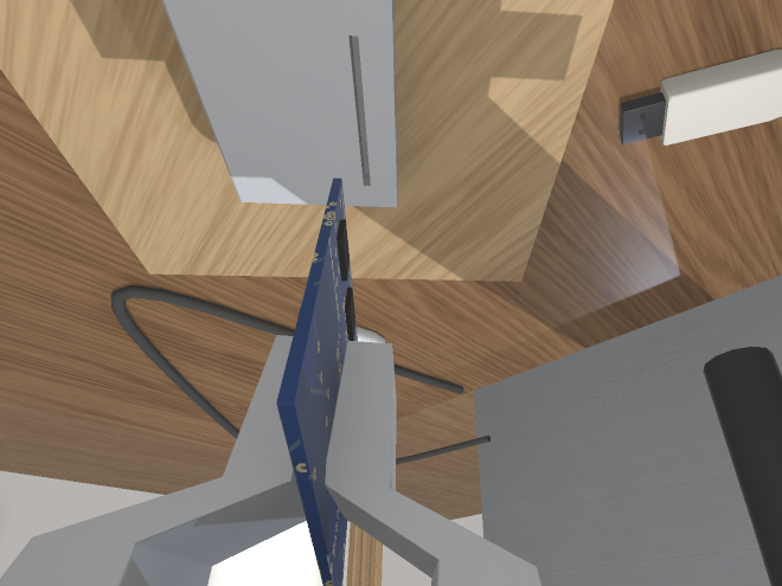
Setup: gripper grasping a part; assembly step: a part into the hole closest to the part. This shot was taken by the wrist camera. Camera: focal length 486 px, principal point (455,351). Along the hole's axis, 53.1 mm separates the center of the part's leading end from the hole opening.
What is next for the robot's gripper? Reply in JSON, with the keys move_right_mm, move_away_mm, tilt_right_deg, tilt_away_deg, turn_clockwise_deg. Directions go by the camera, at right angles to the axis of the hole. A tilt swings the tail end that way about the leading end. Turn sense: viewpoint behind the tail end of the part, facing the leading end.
{"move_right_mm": 0.0, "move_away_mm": 0.0, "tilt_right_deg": 1, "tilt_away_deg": 22, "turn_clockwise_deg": 1}

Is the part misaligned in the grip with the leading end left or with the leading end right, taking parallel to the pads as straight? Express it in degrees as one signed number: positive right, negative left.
-7
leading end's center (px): (348,278)
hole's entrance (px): (361,121)
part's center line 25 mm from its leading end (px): (339,350)
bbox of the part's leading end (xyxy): [333, 179, 359, 355]
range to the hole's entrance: 14.7 cm
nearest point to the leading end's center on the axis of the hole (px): (348,278)
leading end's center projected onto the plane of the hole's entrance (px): (361,121)
